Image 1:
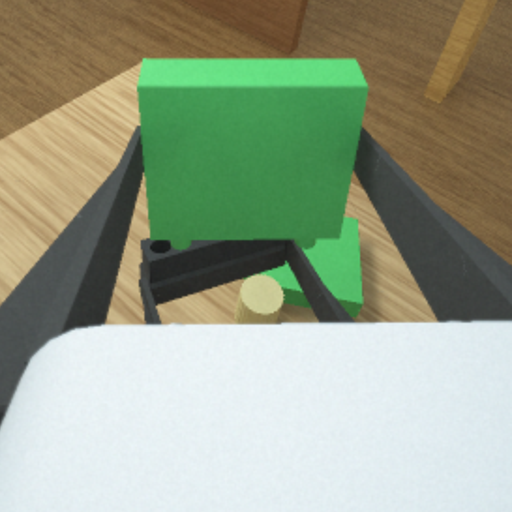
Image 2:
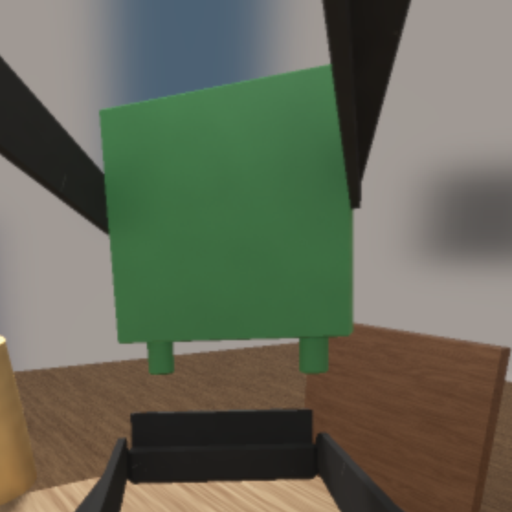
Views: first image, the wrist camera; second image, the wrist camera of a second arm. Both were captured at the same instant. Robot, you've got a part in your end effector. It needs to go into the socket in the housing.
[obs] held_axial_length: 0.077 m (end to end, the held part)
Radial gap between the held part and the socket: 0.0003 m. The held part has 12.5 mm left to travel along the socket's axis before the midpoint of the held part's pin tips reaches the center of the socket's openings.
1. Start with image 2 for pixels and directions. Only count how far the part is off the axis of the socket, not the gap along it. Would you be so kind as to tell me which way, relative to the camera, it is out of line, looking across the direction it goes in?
Toward the camera
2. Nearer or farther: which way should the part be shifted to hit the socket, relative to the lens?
Farther
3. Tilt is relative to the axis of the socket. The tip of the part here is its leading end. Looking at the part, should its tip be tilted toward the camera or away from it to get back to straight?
toward
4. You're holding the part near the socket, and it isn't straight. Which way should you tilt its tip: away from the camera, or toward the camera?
toward
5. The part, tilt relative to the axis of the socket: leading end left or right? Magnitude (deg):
1° right
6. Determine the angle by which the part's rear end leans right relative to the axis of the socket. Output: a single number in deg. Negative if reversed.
-1
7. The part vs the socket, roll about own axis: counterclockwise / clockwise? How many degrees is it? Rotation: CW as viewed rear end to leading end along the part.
21° clockwise
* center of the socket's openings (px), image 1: [214, 231]
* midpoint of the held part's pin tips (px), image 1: [243, 242]
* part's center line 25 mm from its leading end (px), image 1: [245, 194]
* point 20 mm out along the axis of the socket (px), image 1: [213, 193]
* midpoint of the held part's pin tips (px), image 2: [234, 372]
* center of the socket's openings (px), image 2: [220, 410]
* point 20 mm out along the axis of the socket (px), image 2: [219, 354]
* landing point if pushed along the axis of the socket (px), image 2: [234, 413]
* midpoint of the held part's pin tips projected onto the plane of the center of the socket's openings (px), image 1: [243, 267]
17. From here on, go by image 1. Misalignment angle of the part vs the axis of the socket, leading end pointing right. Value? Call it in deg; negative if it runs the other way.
-1
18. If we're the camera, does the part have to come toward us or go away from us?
away from us
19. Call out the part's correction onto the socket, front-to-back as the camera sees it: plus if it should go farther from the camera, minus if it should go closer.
+21.8 mm
